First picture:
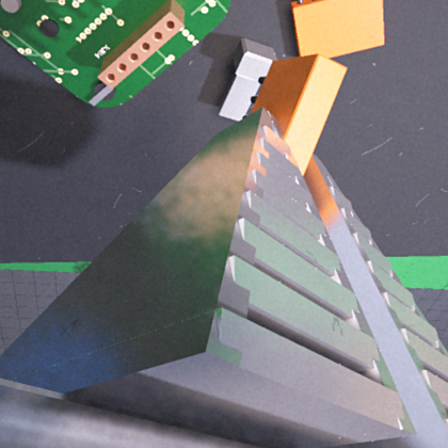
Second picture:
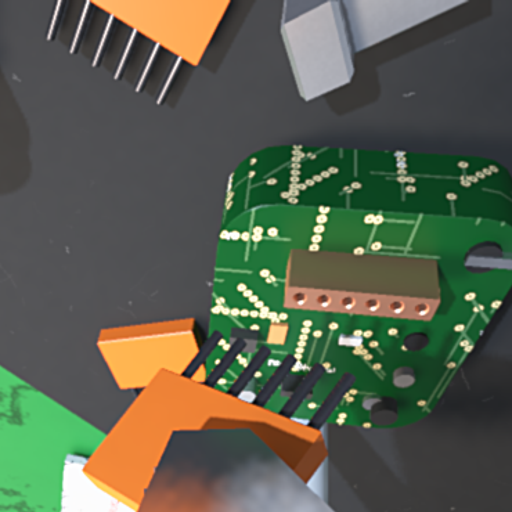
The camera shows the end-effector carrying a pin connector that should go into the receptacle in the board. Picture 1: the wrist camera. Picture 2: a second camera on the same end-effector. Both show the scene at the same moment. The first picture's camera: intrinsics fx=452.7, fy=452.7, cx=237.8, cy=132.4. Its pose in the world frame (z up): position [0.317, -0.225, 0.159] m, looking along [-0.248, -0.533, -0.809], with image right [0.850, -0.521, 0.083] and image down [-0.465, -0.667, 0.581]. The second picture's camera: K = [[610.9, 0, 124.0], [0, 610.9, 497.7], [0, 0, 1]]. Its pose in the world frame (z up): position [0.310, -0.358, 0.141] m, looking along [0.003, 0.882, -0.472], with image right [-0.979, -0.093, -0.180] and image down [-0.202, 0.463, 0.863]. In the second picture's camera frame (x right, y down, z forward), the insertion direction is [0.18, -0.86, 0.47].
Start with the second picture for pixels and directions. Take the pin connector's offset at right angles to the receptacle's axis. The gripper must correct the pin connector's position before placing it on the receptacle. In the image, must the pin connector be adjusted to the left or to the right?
To the right

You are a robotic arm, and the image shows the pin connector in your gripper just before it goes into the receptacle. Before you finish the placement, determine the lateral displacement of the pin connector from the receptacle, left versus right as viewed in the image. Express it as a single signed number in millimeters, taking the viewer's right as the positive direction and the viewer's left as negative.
-14 mm

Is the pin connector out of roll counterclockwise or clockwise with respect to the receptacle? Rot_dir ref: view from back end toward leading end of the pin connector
counterclockwise

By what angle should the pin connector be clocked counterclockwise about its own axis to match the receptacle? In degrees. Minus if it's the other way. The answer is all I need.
-21

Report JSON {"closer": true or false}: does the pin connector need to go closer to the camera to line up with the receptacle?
{"closer": false}

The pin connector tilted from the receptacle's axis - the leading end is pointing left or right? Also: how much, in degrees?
right, 31°

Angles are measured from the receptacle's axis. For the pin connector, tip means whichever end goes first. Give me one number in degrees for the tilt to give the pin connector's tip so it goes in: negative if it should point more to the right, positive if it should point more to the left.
+31°

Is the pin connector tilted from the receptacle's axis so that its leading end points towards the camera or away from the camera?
towards

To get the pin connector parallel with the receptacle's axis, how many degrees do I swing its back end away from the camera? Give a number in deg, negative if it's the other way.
-9

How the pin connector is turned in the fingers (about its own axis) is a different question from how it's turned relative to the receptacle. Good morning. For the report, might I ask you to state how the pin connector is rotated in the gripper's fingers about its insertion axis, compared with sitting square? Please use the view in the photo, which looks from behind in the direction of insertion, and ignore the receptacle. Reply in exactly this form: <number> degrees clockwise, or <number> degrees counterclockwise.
15 degrees counterclockwise

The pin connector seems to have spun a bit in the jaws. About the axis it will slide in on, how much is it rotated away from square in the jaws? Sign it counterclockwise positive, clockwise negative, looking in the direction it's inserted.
15°

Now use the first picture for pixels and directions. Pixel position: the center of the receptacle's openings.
(139,52)

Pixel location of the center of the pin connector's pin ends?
(241,128)

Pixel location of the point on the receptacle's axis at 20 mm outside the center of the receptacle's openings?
(132,85)

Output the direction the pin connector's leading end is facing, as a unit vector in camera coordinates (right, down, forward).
[-0.28, -0.09, 0.96]

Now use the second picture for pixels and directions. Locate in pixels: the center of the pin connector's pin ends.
(279,353)

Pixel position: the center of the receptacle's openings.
(359,303)

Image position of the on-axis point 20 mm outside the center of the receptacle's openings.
(359,374)

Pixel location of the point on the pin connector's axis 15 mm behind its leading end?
(225,425)

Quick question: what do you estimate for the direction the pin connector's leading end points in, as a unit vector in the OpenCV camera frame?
[0.60, -0.79, 0.14]

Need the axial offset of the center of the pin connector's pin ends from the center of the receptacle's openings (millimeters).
36 mm

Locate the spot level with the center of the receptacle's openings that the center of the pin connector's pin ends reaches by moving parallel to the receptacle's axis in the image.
(290,211)

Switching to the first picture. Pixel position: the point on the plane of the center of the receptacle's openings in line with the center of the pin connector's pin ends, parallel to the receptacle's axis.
(231,61)

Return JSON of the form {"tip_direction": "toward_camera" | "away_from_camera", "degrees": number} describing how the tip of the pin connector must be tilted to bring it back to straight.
{"tip_direction": "toward_camera", "degrees": 30}

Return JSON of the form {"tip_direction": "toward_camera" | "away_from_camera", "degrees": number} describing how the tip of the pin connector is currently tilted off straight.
{"tip_direction": "away_from_camera", "degrees": 30}
